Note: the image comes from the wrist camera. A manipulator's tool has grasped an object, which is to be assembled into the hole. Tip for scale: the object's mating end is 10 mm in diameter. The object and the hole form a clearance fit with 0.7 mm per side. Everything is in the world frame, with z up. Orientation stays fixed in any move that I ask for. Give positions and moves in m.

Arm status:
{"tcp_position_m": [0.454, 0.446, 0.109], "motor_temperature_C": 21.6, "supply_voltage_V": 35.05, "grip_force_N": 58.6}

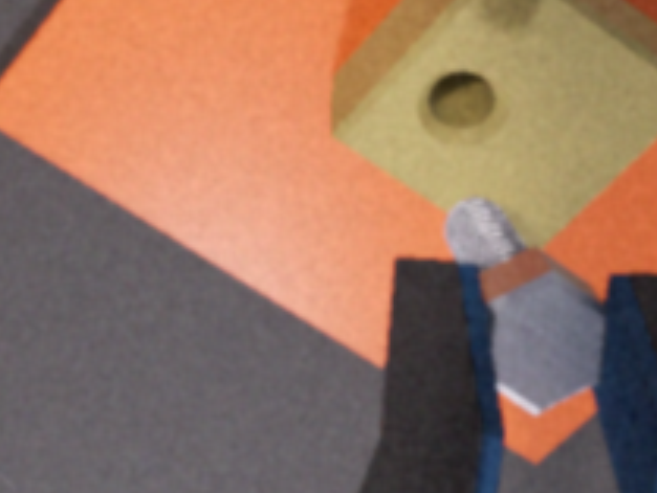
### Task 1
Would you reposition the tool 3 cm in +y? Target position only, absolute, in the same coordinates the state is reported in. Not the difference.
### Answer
[0.454, 0.476, 0.109]

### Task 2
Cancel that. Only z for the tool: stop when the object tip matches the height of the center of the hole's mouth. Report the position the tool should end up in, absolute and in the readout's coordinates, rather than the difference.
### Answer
[0.454, 0.446, 0.092]
